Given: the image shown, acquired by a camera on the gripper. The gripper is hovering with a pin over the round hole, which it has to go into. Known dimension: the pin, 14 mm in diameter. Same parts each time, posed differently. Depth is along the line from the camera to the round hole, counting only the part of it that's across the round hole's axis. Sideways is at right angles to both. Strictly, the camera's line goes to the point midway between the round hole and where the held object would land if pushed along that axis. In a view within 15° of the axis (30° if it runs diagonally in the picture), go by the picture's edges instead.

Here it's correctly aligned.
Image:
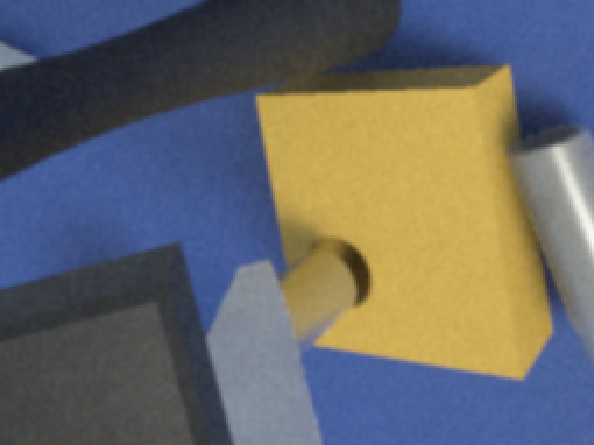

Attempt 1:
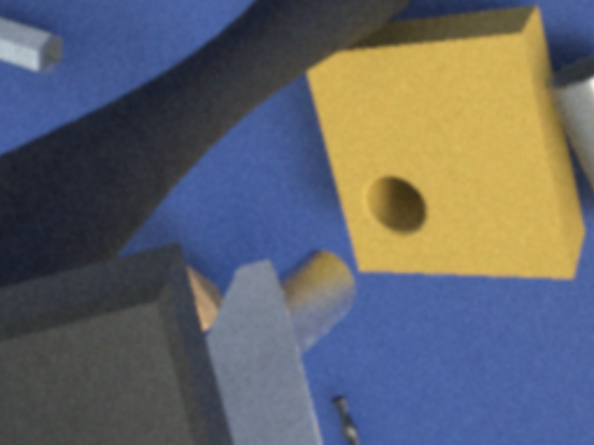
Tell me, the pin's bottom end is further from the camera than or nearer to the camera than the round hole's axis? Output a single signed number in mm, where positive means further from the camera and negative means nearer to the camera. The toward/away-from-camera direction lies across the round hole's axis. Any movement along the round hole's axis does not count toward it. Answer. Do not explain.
4.2
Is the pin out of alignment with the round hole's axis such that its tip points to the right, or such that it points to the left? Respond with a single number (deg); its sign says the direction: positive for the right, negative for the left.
10
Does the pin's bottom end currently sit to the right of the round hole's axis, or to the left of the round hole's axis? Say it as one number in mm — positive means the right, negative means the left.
-3.2
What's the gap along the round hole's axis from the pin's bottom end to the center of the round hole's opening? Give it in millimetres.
29.0 mm

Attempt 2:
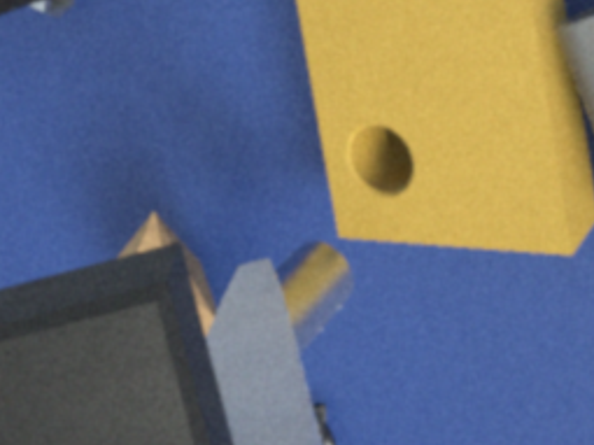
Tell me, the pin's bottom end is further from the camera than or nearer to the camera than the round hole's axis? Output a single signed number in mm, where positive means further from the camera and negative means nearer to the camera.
19.9
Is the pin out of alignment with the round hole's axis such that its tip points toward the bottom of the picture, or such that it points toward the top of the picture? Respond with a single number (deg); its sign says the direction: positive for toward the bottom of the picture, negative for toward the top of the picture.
-6
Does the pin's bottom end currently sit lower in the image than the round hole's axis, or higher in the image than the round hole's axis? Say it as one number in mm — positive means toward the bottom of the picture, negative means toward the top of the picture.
10.8
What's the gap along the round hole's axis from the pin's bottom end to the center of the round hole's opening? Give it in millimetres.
11.0 mm

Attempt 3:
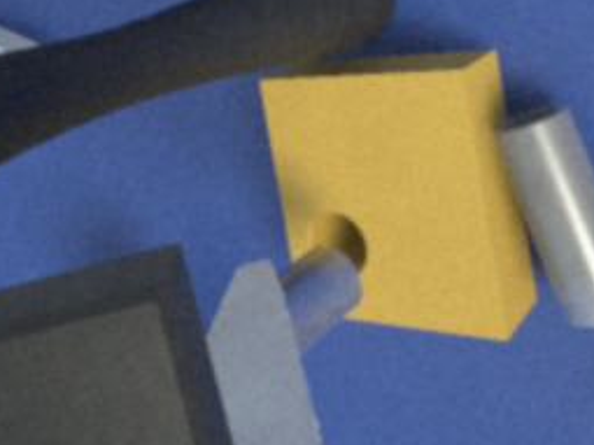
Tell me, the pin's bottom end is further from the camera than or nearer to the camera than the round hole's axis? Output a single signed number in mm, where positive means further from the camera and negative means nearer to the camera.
-8.4
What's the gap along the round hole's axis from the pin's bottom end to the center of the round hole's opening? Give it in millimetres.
16.8 mm

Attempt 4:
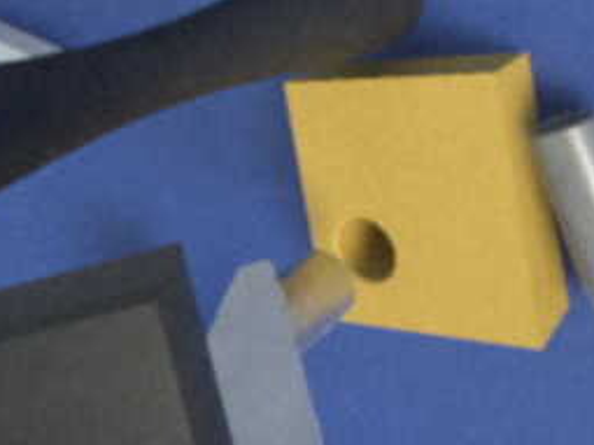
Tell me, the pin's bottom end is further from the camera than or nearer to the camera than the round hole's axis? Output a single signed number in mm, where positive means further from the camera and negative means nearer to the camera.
0.0
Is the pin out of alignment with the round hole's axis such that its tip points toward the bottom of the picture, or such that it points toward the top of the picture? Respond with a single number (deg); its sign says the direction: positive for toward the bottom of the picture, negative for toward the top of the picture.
0
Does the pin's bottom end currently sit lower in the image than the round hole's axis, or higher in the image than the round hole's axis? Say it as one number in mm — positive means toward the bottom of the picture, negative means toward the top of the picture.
0.0
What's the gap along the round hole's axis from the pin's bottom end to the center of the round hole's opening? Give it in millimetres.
16.2 mm

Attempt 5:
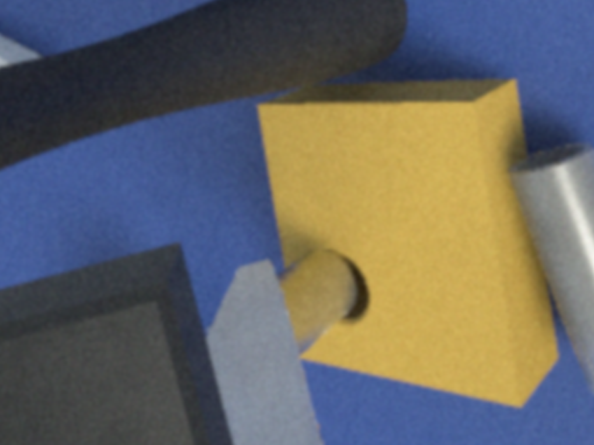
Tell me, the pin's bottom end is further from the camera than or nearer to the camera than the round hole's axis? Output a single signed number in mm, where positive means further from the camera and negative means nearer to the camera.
0.6
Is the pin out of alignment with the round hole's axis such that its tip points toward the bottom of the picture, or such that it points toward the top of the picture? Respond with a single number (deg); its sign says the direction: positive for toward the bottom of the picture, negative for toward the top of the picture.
-3
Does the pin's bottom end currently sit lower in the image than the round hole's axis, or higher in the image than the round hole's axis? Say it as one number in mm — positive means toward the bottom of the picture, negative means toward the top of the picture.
-2.0
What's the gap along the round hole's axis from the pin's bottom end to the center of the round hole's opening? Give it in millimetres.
1.5 mm

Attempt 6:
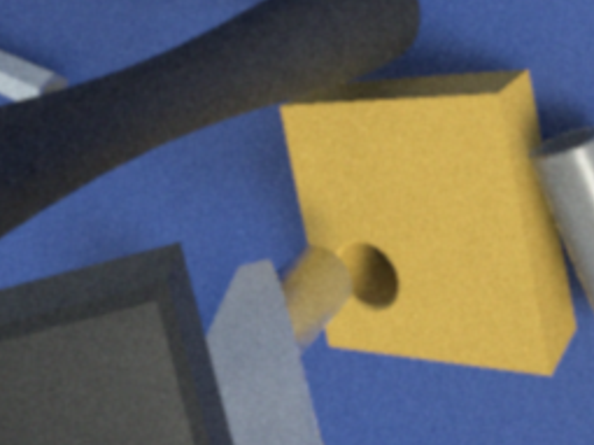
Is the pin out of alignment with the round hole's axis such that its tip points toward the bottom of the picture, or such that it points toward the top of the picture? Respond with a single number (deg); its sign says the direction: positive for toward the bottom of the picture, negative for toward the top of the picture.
-3
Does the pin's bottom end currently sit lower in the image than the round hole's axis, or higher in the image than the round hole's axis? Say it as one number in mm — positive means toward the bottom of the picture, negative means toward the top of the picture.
-5.9
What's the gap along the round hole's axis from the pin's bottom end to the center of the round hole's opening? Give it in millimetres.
11.7 mm

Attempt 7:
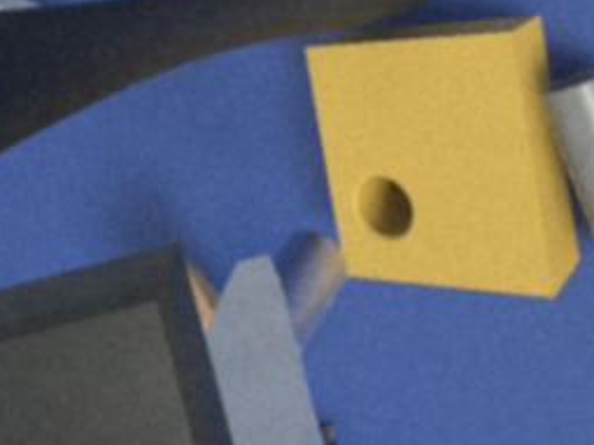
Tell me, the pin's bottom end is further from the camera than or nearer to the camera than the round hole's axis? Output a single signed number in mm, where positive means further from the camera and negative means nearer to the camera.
1.7
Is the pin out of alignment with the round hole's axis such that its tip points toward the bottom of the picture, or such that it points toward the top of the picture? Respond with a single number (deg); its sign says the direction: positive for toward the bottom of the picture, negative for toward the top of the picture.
-13
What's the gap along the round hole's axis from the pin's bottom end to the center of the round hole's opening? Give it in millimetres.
26.9 mm
